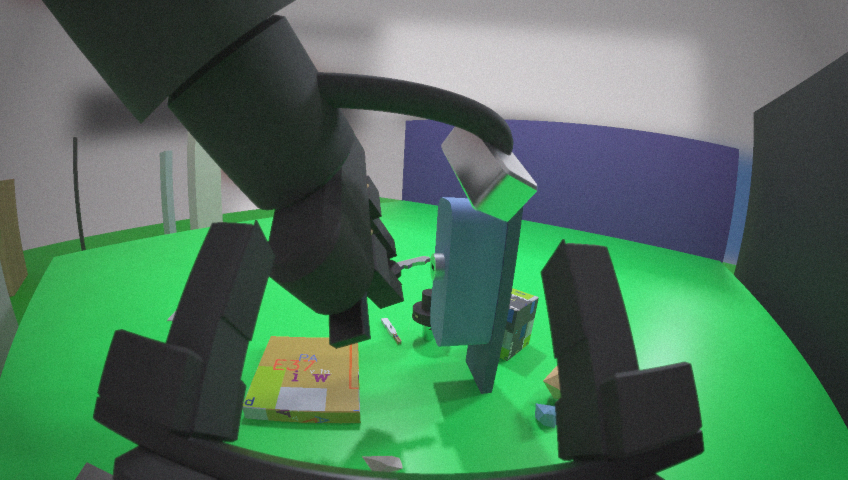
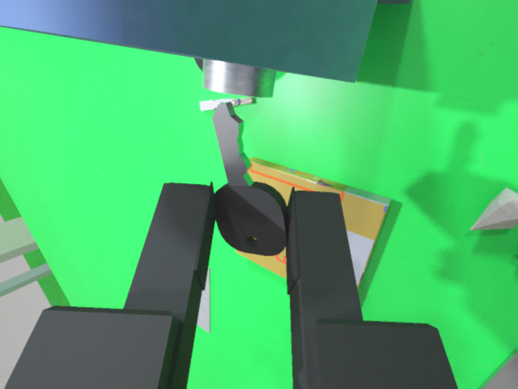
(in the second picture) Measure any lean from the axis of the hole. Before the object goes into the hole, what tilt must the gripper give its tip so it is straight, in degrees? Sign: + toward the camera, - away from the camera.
+2°

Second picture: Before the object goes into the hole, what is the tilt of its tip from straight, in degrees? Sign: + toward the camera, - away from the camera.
-2°

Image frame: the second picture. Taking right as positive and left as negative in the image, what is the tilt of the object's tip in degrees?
-18°

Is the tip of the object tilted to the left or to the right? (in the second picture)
The tip is tilted to the left.

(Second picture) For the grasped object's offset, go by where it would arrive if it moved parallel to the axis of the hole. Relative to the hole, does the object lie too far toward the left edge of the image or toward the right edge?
It lies too far toward the left edge.

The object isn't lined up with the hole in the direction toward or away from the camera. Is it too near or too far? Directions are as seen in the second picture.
Too near

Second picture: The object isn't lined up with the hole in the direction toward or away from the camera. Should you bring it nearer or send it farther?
Farther

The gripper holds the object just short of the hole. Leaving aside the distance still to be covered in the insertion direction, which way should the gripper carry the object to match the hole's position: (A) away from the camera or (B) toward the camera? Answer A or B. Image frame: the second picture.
A
